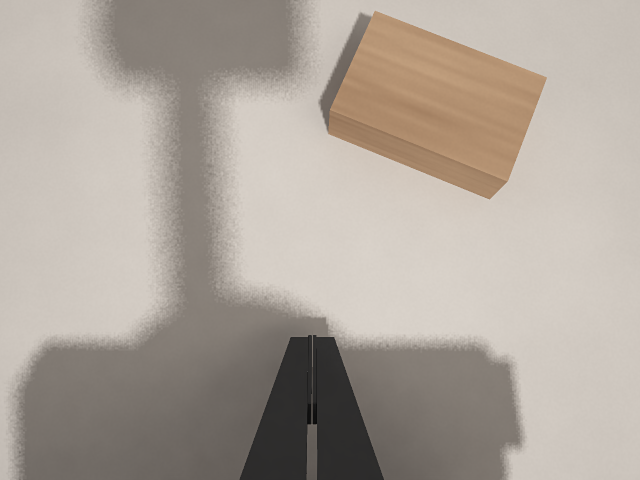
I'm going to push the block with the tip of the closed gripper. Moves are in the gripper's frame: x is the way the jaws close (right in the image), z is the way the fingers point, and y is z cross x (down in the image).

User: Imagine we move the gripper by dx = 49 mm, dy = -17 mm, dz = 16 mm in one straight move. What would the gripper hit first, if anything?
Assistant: Nothing
